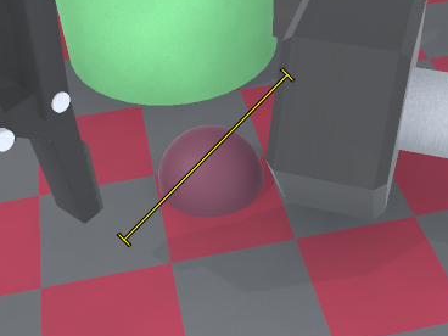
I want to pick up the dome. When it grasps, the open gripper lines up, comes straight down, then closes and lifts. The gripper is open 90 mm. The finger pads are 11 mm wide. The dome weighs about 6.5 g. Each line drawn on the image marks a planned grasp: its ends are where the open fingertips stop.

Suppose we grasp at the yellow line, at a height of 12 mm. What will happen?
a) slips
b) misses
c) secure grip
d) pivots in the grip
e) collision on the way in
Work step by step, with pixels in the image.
Open fingertips: [124, 239] and [287, 74]
Way in: clear.
The fingers overlap it by 5 mm from their tips.
They meet a corner or a slope.
That's too steep for friction to hold.
Answer: a
